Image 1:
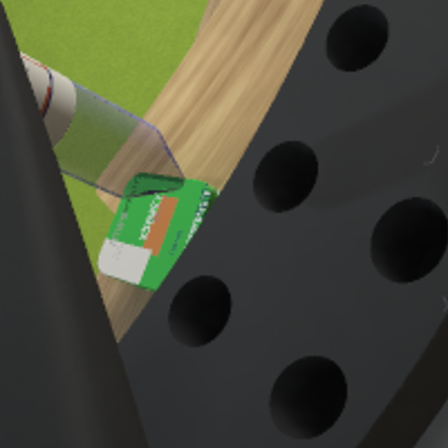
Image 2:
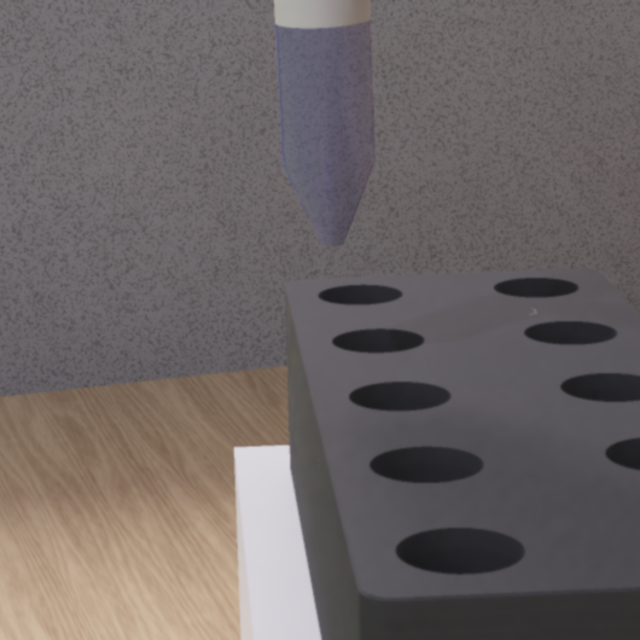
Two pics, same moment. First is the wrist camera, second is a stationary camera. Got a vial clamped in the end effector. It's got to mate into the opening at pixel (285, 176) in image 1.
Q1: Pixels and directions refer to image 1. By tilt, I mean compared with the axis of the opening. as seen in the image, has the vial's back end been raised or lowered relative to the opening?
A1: it's been lowered.
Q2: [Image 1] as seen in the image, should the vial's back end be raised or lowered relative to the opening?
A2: it should be raised.
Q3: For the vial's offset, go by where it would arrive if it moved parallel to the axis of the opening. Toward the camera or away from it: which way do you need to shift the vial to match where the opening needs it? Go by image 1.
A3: Toward
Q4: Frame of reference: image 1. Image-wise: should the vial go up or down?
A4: Up
